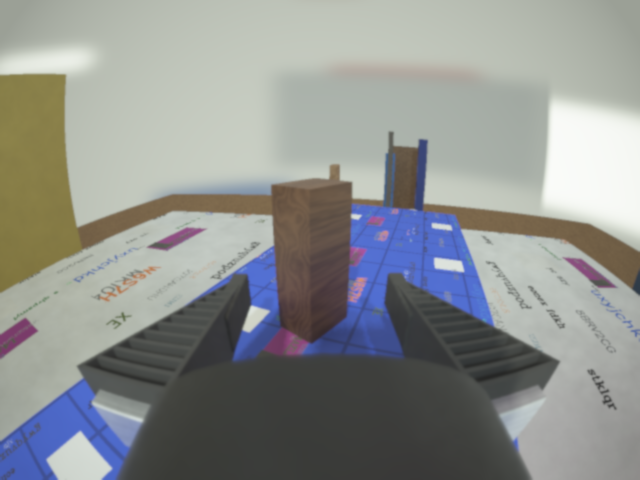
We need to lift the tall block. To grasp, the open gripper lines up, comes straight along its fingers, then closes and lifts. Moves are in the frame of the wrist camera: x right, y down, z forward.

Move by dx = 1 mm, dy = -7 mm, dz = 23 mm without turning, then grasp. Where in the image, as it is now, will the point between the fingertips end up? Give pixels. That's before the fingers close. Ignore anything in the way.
[319, 271]

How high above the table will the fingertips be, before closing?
49 mm

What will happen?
A finger catches its edge, and pushes it aside.

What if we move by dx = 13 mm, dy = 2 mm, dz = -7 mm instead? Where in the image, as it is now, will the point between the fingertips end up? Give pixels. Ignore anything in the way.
[345, 297]

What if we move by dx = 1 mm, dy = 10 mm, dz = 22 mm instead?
[319, 301]

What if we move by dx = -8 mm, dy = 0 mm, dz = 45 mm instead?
[306, 277]

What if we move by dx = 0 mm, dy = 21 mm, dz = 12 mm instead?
[318, 324]

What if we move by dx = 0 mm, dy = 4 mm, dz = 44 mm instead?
[318, 284]

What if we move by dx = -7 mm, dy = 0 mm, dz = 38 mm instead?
[307, 279]

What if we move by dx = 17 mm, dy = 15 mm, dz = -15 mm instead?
[356, 330]

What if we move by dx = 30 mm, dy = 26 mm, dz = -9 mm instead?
[380, 345]
